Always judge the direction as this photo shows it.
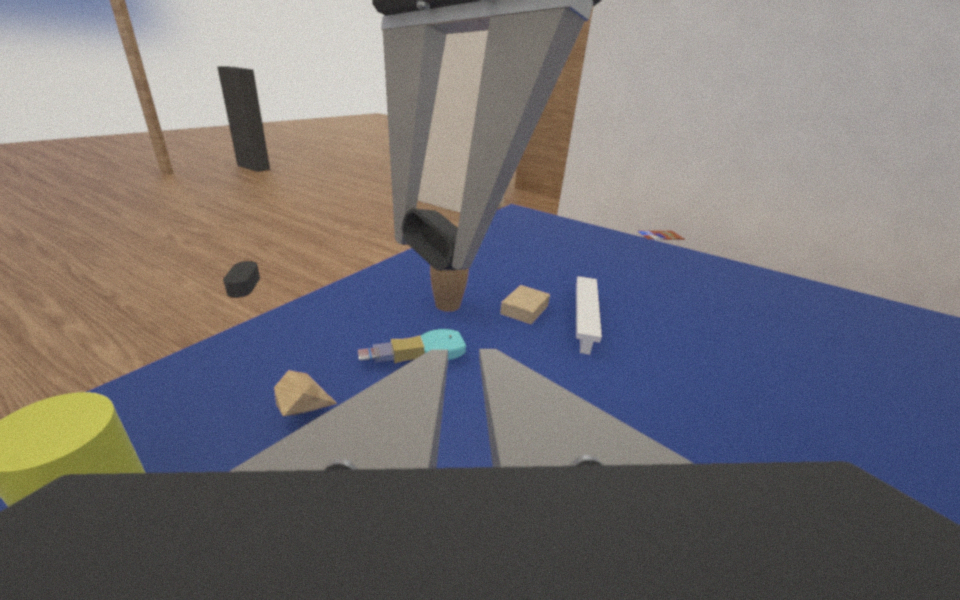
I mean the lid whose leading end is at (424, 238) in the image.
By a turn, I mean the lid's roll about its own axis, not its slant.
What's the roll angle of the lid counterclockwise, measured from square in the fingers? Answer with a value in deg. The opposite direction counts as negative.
-15

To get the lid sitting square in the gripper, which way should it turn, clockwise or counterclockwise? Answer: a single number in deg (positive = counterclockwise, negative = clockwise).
15
